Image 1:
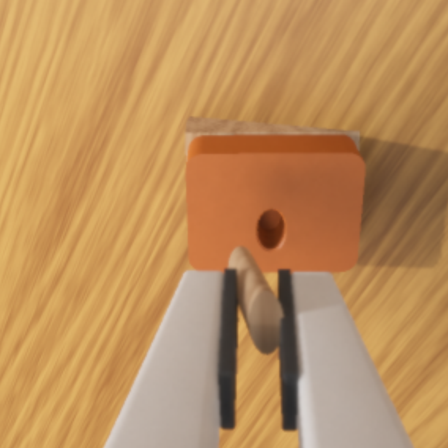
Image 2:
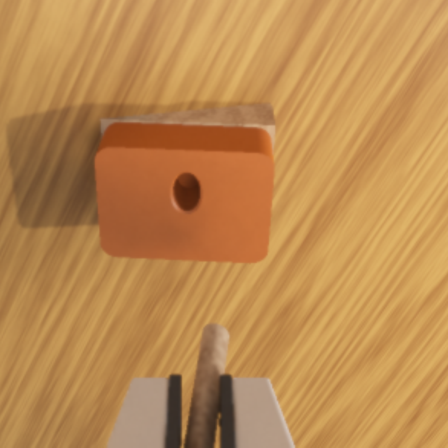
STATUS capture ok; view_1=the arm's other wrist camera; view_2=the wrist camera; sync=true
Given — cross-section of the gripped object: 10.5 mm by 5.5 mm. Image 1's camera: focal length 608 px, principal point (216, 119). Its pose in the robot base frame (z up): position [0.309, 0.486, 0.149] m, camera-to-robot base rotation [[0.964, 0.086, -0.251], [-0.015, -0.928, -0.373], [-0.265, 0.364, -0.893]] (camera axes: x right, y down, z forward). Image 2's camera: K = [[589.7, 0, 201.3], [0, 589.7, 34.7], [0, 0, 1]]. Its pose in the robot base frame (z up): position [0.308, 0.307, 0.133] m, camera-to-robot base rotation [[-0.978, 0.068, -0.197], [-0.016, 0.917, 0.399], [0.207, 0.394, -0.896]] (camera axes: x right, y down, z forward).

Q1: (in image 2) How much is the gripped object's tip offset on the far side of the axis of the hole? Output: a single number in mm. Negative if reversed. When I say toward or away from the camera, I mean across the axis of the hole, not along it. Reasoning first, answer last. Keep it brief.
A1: Image 2: tip at (215, 334), hole at (186, 193)
Image 1: tip at (241, 271), hole at (271, 230)
Let g be the gap along the axis, d the offset away from image 2's camera, and s the offset to the right in image 2
s ≈ 8.6 mm
In image 2 it looks 27.2 mm out along the axis: 0.63 g + 0.78 d - 0.04 s = 27.2
In image 1 it looks 7.3 mm out along the axis: 0.54 g - 0.83 d - 0.13 s = 7.3
Solving: g = 31.2 mm, d = 10.1 mm
Answer: 10.1

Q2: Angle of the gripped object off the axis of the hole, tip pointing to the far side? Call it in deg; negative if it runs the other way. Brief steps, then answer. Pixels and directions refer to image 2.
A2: If it were straight, the gripped object would be seen about 50° from end-on
It's seen about 69° from end-on
Its back end leans 69 - 50 = 19° to the far side, so its tip points to the near side
Answer: -19

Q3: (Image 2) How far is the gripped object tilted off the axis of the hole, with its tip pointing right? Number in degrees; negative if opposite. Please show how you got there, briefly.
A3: Tip at (215, 334)
10 mm back along its center line: (207, 387)
If it were straight, that would be at (214, 379)
The difference has a component of 6.0 px left
At about 5.21 px/mm, that's 6.0 / 5.21 = 1.2 mm
Its back end leans asin(1.2 / 10) = 7° that way, so its tip points right
Answer: 7

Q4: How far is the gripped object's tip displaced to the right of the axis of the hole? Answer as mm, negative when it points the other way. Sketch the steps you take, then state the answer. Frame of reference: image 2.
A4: Tip at (215, 334), hole at (186, 193)
Gap along the axis ≈ 31.4 mm
Pushed straight in, it lands at (218, 227)
Its miss has a component of 34.1 px right
Scale that way ≈ 3.97 px/mm
Offset = 34.1 / 3.97 = 8.6 mm
Answer: 8.6
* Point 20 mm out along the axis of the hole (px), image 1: (277, 279)
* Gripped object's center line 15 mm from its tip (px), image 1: (254, 298)
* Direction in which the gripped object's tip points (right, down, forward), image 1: [-0.11, -0.07, 0.99]
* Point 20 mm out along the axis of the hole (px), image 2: (180, 252)
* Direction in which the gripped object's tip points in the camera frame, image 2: [0.17, -0.65, 0.74]
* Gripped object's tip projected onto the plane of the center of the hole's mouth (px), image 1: (238, 195)

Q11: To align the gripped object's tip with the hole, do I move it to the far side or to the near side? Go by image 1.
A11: Far side

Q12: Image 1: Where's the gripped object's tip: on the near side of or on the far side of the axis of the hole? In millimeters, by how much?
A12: 11.0 mm to the near side

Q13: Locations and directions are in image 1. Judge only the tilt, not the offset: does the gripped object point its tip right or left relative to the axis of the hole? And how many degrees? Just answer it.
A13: 9° left

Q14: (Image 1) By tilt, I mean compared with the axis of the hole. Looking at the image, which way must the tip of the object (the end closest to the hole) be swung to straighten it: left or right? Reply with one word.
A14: right

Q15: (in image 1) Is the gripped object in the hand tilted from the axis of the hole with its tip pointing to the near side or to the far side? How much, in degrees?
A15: 17° to the far side

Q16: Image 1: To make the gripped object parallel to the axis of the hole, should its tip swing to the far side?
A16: No
